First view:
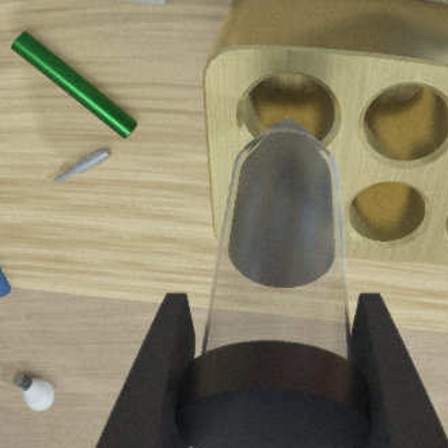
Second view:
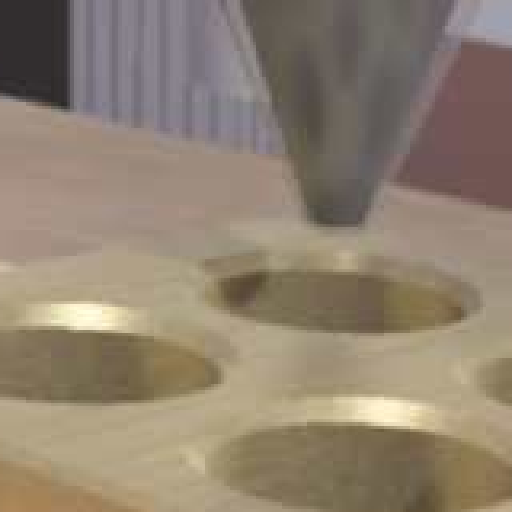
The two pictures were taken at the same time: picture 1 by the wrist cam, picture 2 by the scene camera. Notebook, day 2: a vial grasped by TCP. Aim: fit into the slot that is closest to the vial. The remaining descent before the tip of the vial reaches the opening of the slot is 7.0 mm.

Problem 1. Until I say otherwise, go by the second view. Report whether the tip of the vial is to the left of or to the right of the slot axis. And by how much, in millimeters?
0.0 mm

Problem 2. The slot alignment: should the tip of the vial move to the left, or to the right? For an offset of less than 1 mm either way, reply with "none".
none

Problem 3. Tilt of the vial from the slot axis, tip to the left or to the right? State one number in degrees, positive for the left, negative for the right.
0
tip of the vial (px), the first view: (287, 128)
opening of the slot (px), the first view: (288, 117)
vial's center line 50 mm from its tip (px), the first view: (282, 237)
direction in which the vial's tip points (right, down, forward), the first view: [0.05, -0.79, 0.61]
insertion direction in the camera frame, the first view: [0.05, -0.79, 0.62]
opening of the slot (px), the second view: (333, 289)
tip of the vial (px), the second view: (336, 227)
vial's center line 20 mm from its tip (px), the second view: (343, 46)
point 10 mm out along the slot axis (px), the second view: (337, 202)
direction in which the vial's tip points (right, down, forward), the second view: [-0.11, 0.90, 0.43]
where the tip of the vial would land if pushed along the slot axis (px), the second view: (333, 288)
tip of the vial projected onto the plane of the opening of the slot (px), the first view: (288, 117)
